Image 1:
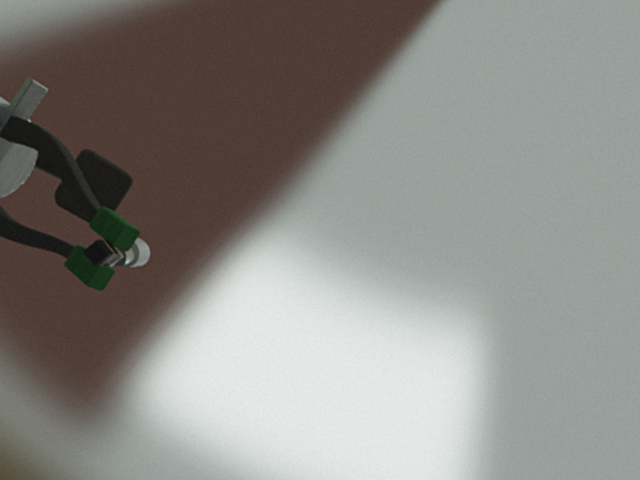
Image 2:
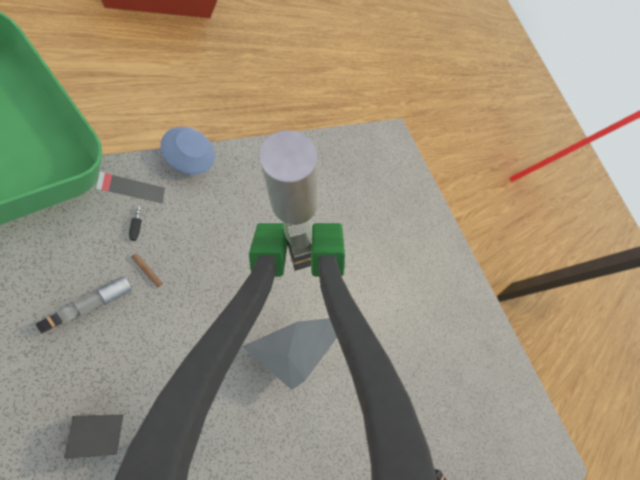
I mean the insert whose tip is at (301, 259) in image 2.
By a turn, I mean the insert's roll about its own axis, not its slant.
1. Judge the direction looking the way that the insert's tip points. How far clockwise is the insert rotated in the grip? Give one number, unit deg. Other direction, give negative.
-18
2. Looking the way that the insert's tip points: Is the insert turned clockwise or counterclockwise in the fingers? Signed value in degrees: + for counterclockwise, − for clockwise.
18
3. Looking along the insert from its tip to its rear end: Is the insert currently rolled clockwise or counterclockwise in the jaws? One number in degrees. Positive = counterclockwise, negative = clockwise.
-18
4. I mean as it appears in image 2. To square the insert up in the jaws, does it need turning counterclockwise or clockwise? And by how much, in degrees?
Clockwise, 18°
